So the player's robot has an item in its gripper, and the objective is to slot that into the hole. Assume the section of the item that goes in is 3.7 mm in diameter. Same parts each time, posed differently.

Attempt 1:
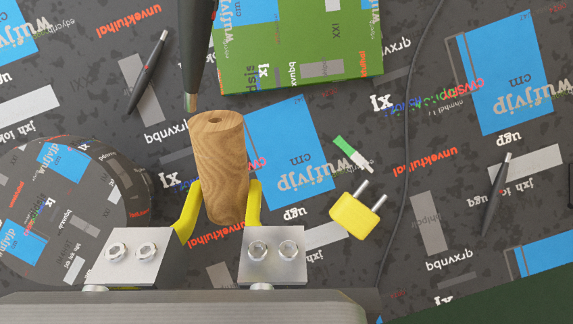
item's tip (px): (190, 108)
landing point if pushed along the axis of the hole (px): (192, 119)

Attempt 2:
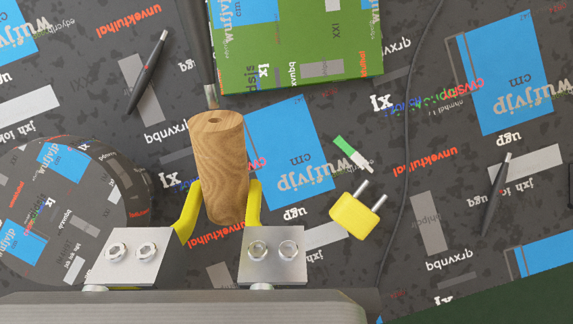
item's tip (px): (214, 107)
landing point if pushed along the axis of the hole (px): (216, 116)

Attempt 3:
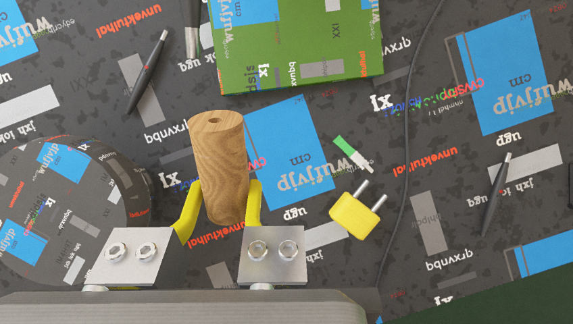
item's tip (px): (193, 58)
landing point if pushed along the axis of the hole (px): (205, 122)

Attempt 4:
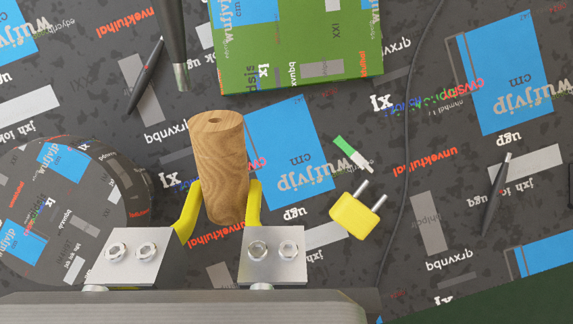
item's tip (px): (185, 89)
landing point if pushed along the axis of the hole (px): (192, 125)

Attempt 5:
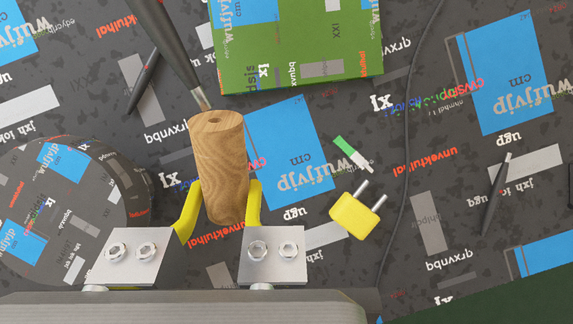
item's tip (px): (207, 108)
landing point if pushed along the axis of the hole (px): (209, 116)

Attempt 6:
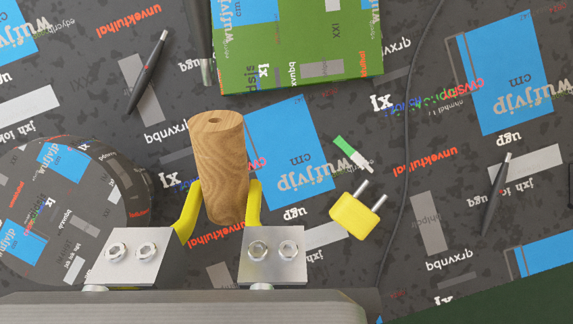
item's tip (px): (209, 84)
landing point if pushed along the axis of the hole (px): (215, 119)

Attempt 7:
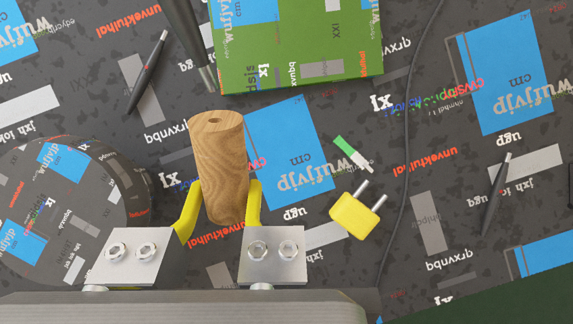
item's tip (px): (214, 89)
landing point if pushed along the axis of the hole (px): (218, 120)

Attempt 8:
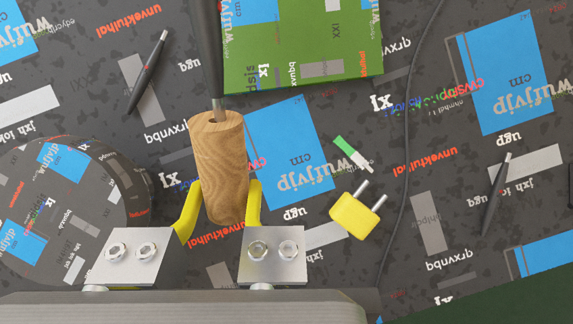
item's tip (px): (220, 120)
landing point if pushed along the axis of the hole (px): (220, 120)
